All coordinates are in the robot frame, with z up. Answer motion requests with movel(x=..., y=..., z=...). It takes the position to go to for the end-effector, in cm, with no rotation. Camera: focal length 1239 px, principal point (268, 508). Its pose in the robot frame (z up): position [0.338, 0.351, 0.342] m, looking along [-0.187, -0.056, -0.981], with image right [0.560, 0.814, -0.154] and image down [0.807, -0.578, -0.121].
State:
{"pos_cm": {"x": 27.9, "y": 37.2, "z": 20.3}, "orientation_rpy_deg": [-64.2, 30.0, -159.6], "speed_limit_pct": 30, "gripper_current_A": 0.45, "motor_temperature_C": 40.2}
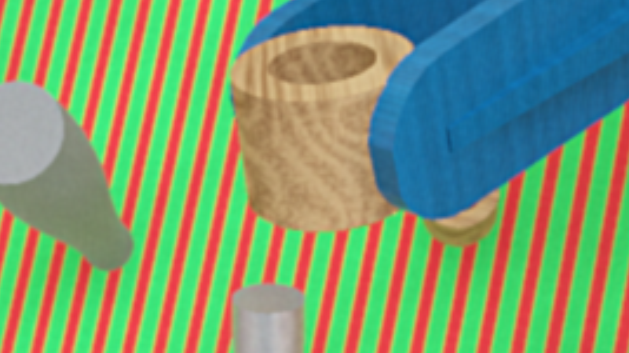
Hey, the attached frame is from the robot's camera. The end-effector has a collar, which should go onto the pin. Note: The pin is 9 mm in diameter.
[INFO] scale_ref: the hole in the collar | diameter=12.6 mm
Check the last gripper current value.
0.45 A
